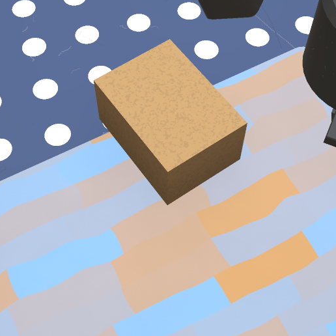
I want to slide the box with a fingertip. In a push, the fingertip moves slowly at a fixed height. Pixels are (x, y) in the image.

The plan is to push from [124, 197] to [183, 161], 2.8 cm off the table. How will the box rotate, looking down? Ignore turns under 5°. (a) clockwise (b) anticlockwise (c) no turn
b
